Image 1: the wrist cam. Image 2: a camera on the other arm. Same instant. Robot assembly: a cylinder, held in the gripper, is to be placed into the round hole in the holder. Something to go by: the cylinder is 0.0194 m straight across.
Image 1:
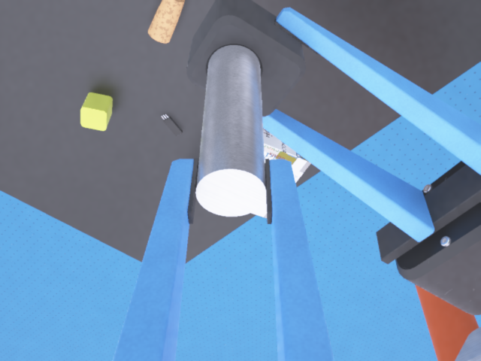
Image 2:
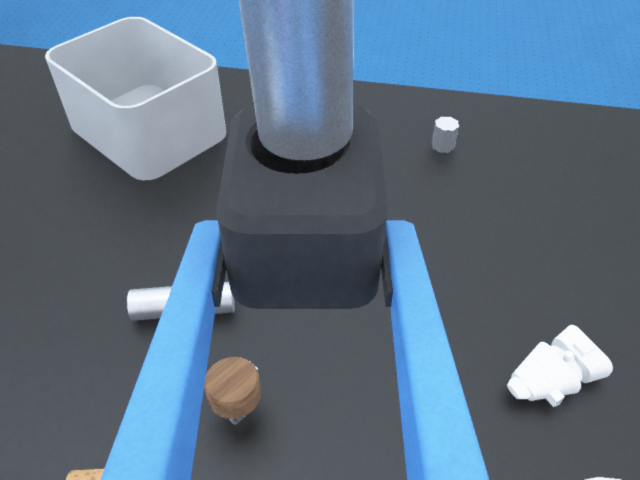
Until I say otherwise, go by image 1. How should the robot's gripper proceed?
Tilt the cylinder's rear end 3° closer to the camera, pivoting on its leading end. Move the cylinder 2 mm farther from the camera. Then slide it straight in.
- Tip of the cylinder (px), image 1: [234, 68]
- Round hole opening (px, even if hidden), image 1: [234, 70]
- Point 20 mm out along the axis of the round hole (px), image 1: [233, 100]
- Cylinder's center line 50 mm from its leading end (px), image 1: [231, 161]
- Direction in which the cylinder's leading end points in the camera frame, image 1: [0.00, -0.72, 0.69]
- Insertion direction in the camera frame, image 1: [0.01, -0.69, 0.72]
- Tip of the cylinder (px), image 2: [305, 128]
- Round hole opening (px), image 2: [297, 139]
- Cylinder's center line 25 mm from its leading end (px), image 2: [297, 14]
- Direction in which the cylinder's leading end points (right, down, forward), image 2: [0.04, 0.66, 0.75]
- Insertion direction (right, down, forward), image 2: [0.00, 0.68, 0.74]
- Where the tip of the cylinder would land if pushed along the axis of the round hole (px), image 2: [305, 136]
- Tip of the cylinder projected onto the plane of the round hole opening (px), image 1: [234, 65]
